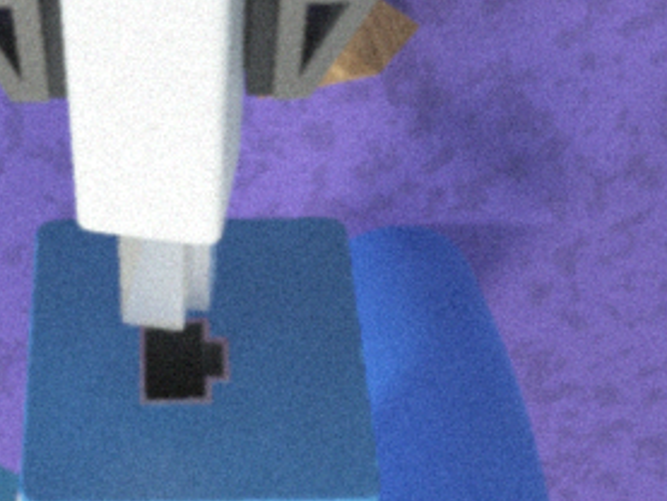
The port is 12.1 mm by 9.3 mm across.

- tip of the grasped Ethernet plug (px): (162, 290)
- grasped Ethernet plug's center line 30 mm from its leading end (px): (160, 63)
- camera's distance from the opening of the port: 15.8 cm
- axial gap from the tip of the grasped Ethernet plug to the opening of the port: 11.6 mm
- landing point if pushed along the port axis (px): (162, 358)
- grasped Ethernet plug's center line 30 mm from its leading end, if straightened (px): (160, 63)

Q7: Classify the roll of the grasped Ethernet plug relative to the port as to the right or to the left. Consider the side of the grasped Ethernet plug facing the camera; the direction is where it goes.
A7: left

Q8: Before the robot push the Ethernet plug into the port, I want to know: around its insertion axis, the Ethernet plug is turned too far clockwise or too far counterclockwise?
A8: Too far clockwise
